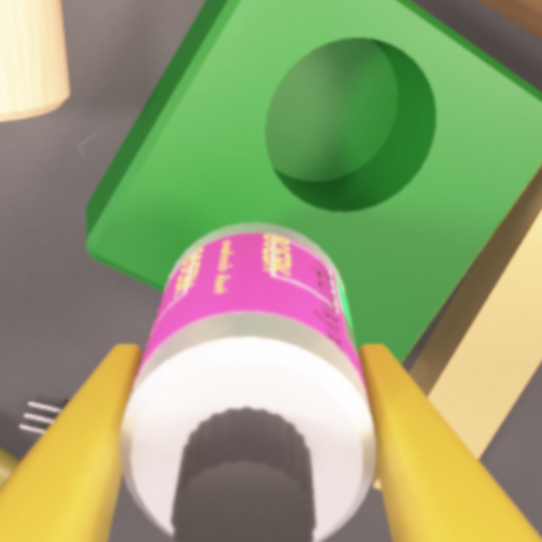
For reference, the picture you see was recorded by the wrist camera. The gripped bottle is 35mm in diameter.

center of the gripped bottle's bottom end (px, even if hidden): (255, 304)
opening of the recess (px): (352, 127)
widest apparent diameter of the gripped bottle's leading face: 159 px
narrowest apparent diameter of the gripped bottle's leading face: 145 px
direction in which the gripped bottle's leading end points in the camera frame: [0.03, -0.31, 0.95]
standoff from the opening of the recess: 20.4 mm

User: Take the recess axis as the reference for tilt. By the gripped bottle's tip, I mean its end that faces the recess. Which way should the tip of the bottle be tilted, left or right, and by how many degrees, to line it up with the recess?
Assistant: Left, 13 degrees

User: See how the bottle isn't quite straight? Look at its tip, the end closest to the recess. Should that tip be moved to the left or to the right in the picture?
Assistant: Left

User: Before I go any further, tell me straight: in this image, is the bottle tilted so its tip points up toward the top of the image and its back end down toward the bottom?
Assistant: No

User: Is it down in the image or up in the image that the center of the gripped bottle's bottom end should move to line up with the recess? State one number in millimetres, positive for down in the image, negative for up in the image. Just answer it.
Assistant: -29.1

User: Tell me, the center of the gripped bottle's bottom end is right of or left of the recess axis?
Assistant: left
